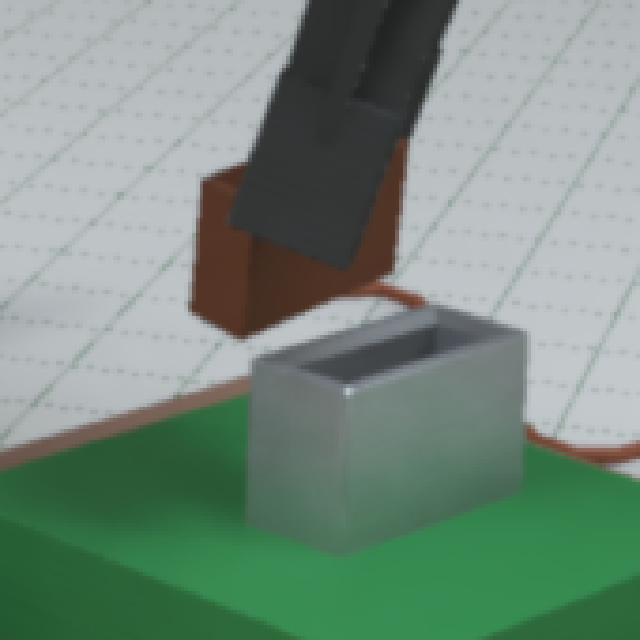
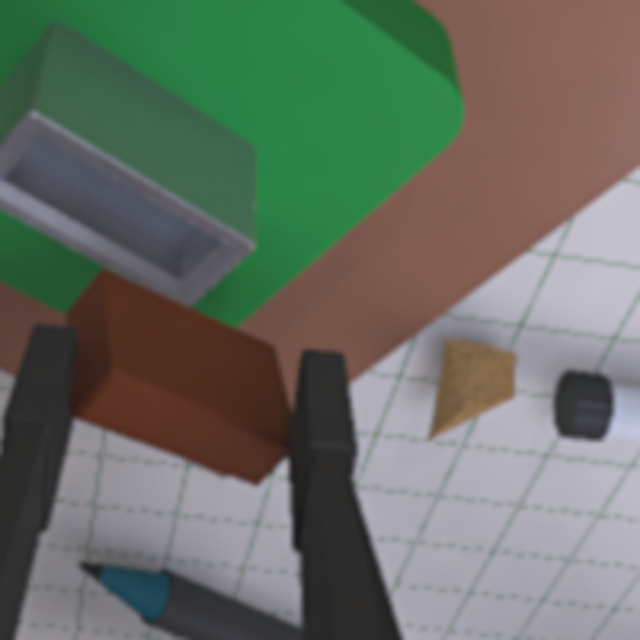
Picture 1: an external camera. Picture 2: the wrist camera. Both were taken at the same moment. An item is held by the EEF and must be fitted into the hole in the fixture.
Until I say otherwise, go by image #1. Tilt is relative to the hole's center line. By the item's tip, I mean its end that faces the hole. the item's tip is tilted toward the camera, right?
no

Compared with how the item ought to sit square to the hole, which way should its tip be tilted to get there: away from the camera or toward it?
Toward it

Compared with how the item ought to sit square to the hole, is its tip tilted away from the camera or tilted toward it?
Away from the camera

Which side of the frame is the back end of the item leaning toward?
Right

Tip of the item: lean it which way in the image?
Right

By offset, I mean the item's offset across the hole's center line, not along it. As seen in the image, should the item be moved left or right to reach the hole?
Right

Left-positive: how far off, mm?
16.9 mm

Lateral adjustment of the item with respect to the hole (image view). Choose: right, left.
Right

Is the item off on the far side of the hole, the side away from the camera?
No

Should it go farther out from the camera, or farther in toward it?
Farther out from the camera, 10.0 mm.

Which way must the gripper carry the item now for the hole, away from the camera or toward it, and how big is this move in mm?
Away from the camera, 10.0 mm.

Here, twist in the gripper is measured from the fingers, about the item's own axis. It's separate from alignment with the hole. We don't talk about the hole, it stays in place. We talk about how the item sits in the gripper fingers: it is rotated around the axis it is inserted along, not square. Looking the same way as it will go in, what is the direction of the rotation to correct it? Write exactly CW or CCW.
CCW

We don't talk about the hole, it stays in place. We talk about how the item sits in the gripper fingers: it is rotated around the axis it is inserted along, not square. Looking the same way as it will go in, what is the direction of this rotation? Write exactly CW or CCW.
CW

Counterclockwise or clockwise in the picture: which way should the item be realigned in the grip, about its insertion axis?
counterclockwise
